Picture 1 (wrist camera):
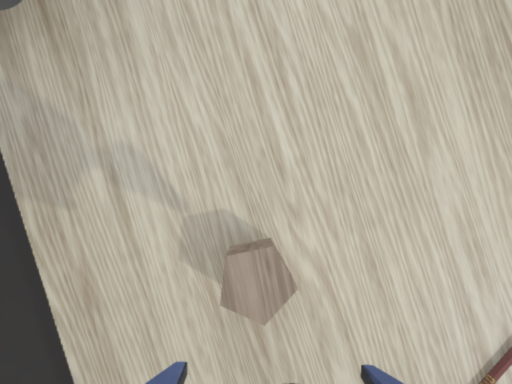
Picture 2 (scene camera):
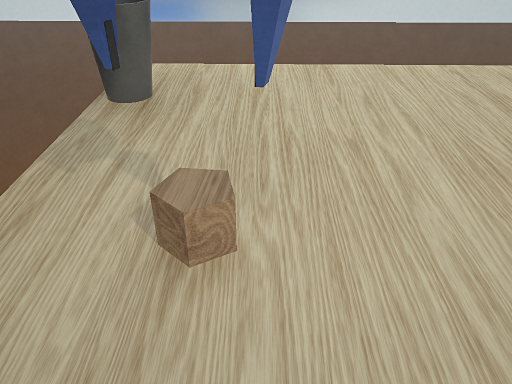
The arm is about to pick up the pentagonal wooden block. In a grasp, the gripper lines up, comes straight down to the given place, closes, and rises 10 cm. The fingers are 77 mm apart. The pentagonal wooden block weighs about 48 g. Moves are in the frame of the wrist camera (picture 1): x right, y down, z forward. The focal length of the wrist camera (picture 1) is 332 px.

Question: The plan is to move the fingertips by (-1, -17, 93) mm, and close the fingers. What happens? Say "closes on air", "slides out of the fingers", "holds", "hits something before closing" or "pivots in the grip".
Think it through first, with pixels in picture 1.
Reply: Open fingertips: (212, 276) and (318, 278)
Their height above the table: 24 mm
Way in: clear.
The fingers overlap it by 18 mm from their tips.
Width at the pads: 51 mm
Once gripped, the pads press on it head-on.
Weight: about 48 g
Center of mass: (256, 276), 2 mm horizontally from the middle of where it's gripped
The pads can hold that.
Answer: holds

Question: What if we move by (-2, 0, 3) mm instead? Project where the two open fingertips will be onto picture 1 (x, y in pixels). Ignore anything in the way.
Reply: (184, 364) and (353, 366)

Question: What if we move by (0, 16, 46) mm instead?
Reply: (204, 353) and (335, 355)
